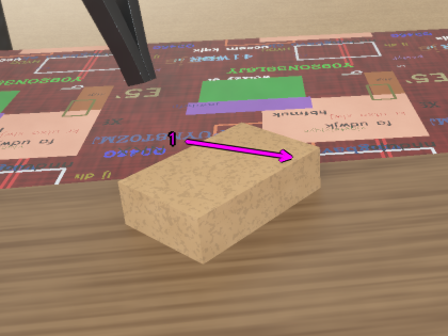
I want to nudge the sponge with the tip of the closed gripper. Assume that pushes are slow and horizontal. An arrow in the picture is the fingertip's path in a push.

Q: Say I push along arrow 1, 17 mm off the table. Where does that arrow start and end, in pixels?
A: From [187, 141] to [290, 157]

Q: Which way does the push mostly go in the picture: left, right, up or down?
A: right

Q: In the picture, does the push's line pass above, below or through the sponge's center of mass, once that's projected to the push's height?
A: Above it

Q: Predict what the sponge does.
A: It slides, and turns clockwise by about 45° (seen from above).
